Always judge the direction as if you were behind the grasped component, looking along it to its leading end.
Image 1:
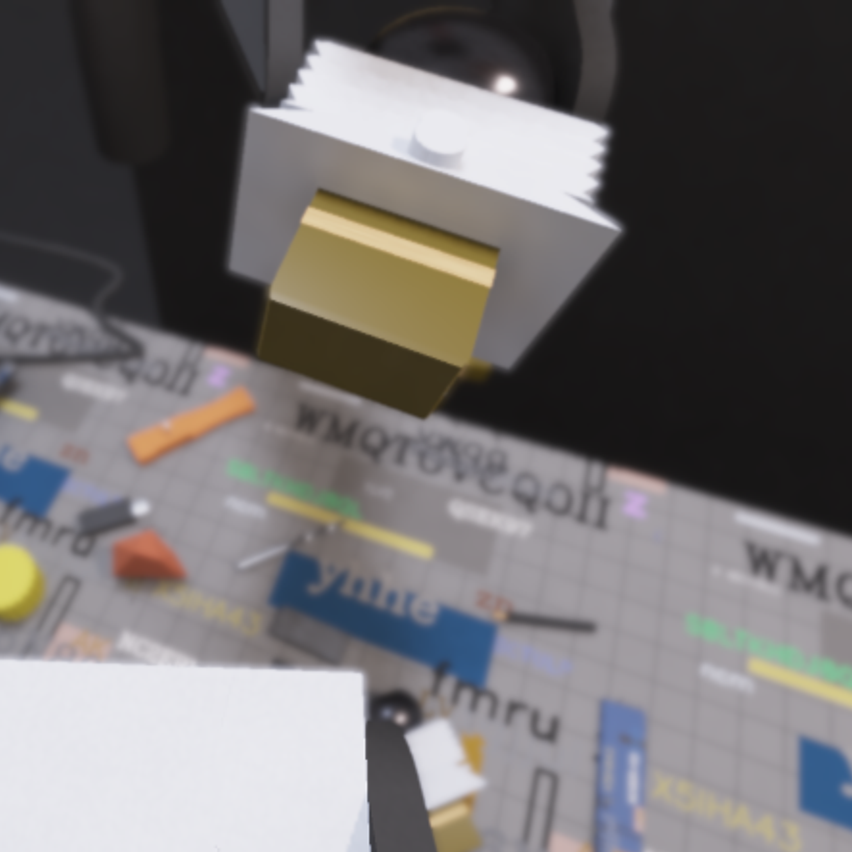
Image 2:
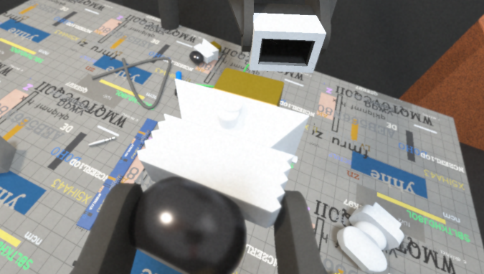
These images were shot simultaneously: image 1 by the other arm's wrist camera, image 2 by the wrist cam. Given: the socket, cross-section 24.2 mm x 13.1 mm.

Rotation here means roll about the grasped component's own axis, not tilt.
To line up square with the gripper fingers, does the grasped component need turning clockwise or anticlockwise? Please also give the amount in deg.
Clockwise, 3 deg
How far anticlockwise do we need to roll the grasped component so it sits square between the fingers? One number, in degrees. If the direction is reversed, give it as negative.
-3
